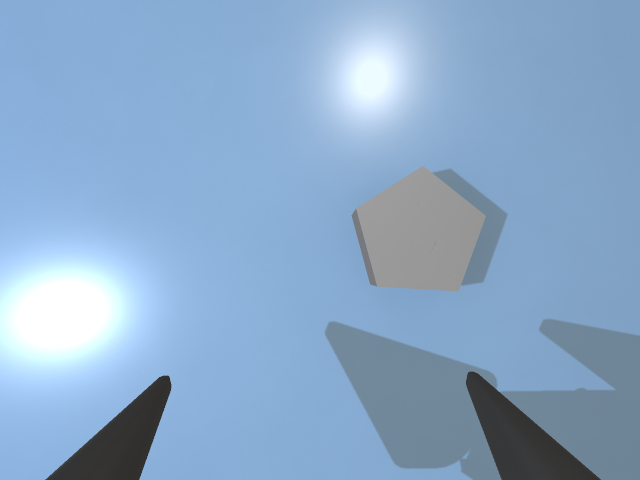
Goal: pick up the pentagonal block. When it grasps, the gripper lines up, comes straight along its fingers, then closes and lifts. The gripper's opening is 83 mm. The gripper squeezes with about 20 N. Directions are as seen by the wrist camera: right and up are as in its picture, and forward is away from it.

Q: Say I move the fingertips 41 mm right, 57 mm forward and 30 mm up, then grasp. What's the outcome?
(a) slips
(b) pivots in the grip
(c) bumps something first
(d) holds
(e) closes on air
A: d

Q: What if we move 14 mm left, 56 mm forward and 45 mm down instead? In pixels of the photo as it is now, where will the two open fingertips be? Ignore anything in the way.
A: (187, 441) and (384, 439)

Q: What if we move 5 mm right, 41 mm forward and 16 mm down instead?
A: (223, 385) and (439, 383)

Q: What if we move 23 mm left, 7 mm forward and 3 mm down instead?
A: (100, 384) and (379, 381)
